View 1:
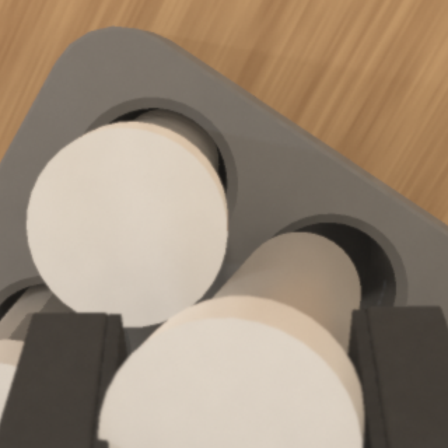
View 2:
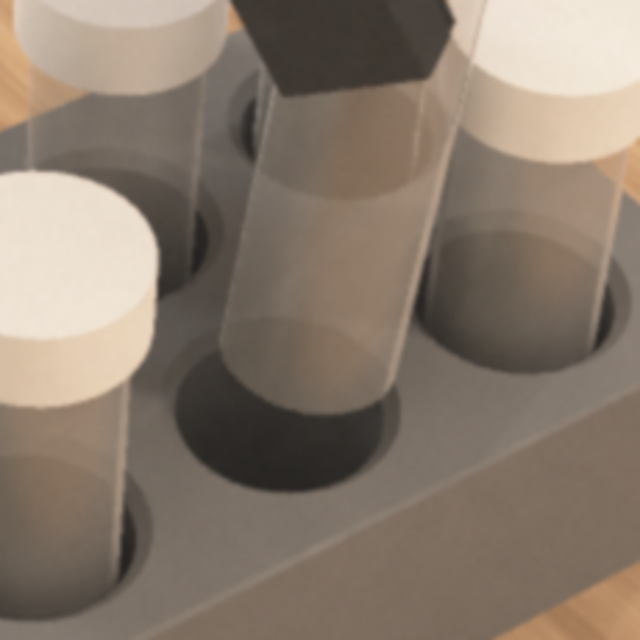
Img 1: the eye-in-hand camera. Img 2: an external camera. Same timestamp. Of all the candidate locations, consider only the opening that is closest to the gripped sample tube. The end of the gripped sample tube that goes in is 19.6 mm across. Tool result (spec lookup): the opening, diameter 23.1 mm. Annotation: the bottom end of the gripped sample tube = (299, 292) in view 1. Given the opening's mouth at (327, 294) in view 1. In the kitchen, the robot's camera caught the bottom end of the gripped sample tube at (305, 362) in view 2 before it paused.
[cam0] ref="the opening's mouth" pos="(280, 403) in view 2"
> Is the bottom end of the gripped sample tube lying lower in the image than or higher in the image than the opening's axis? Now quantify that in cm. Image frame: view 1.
0.10 cm higher
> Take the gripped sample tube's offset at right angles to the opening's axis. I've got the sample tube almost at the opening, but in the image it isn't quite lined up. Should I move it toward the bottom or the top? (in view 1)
bottom
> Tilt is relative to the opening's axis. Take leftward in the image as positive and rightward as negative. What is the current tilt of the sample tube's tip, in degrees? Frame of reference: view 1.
-9°
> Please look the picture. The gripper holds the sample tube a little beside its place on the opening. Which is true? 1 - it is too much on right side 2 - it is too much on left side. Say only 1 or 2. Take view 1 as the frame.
2
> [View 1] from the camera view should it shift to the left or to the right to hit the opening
to the right
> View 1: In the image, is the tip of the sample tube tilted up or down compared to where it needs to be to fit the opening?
down
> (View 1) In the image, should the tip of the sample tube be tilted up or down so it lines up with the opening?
up
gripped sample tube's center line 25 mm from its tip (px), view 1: (283, 327)
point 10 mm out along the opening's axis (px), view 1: (333, 310)
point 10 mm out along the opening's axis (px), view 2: (286, 339)
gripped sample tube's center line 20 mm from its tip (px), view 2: (339, 217)
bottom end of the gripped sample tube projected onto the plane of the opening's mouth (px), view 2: (304, 378)
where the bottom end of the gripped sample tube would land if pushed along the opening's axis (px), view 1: (298, 288)
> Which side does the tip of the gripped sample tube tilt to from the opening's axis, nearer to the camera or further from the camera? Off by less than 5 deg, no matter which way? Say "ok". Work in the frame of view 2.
nearer
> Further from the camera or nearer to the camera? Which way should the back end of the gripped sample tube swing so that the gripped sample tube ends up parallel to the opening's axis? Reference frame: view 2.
nearer
